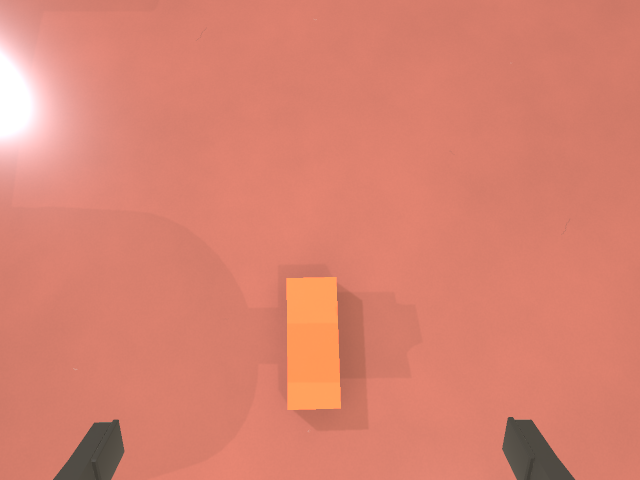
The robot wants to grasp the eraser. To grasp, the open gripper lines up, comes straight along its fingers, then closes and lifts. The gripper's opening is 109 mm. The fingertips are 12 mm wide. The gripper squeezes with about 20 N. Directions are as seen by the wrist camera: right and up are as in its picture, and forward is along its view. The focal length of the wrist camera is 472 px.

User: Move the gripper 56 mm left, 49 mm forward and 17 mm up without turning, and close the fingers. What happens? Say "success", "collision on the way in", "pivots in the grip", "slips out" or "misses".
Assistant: collision on the way in
